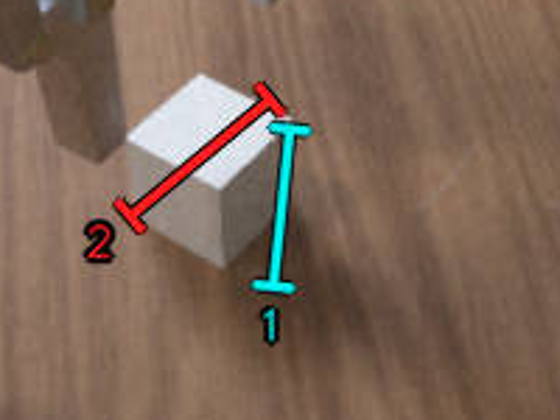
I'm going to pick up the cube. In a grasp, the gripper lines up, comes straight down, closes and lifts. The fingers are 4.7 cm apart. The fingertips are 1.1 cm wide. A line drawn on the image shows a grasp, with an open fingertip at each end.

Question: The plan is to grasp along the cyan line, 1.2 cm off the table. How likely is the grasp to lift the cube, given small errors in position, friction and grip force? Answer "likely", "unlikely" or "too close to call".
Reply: unlikely
